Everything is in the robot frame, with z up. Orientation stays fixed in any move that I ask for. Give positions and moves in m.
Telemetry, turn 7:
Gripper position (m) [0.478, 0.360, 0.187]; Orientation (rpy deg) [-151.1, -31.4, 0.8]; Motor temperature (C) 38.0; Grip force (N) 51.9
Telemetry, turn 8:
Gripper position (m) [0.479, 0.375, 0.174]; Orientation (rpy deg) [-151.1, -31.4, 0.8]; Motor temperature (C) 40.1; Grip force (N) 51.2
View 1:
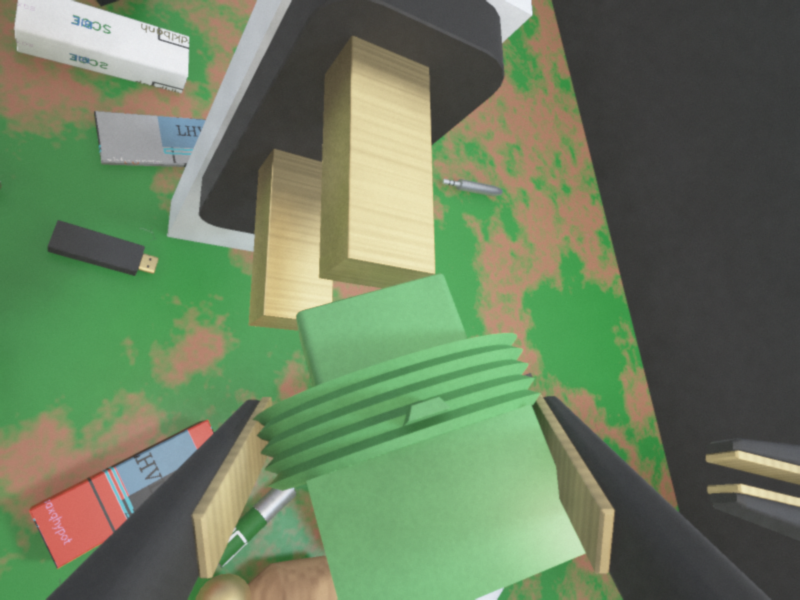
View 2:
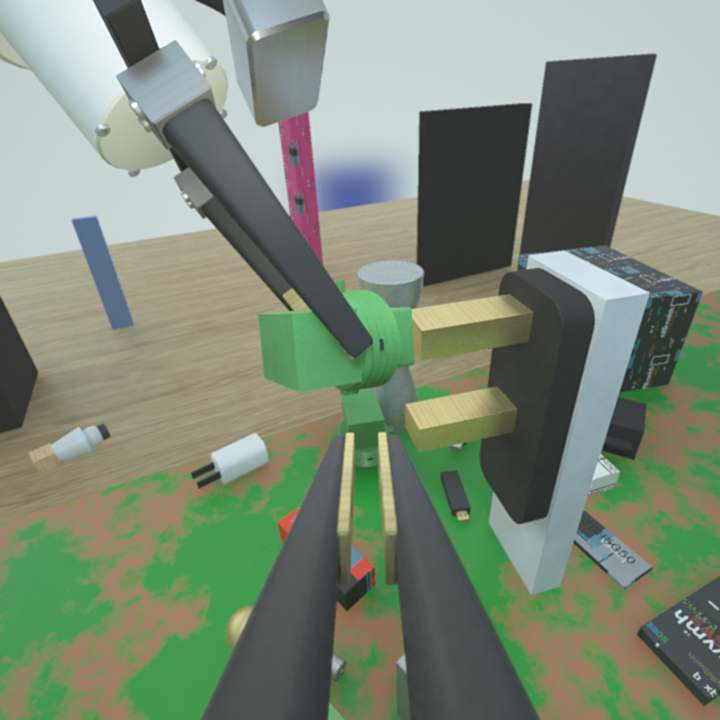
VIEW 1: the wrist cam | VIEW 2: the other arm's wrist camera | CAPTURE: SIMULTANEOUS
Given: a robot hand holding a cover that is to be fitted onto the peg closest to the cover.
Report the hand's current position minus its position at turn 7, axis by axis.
[0.001, 0.015, -0.013]
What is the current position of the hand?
[0.479, 0.375, 0.174]
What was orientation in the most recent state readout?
[-151.1, -31.4, 0.8]
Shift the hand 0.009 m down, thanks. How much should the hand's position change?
[0.000, 0.000, -0.009]
